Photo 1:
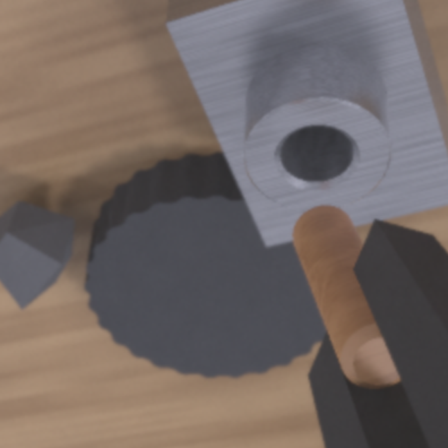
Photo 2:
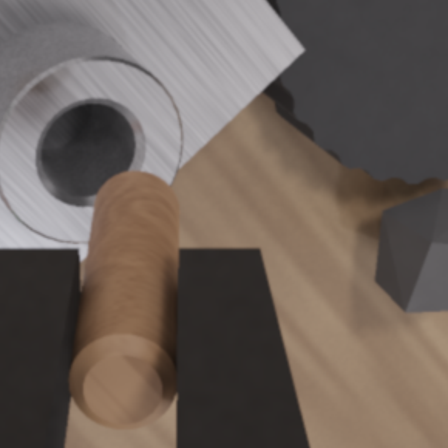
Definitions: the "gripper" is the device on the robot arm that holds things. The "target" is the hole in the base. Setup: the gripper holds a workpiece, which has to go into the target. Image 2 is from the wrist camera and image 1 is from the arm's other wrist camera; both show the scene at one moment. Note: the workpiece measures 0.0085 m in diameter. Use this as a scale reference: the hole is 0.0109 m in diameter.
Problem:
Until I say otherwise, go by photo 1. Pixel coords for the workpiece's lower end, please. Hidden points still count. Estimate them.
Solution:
x=321, y=230
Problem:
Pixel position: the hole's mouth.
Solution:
x=316, y=158
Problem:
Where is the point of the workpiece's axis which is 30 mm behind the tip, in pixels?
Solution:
x=367, y=330
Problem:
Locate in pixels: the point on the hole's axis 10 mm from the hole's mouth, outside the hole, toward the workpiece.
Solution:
x=317, y=202
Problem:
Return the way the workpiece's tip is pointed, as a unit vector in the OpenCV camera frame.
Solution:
[0.00, -0.44, 0.90]
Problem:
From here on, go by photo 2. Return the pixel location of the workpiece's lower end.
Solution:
x=136, y=206
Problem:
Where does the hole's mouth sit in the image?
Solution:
x=91, y=153
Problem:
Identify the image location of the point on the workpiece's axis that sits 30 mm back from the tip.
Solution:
x=126, y=346
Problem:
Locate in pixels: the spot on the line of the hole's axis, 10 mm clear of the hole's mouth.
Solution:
x=121, y=186
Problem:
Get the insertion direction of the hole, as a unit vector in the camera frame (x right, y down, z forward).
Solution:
[-0.36, -0.41, 0.84]
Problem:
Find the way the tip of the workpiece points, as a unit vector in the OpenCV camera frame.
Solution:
[0.00, -0.42, 0.91]
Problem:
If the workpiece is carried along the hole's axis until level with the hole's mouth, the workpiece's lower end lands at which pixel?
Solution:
x=87, y=151
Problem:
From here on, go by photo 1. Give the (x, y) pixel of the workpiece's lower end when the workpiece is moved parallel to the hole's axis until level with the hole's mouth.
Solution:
x=319, y=156
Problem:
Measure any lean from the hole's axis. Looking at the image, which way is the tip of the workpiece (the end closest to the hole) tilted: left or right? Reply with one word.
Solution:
left
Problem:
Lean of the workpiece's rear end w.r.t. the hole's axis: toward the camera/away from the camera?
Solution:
toward
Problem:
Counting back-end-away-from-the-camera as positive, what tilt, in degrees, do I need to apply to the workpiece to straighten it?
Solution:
18.9 degrees
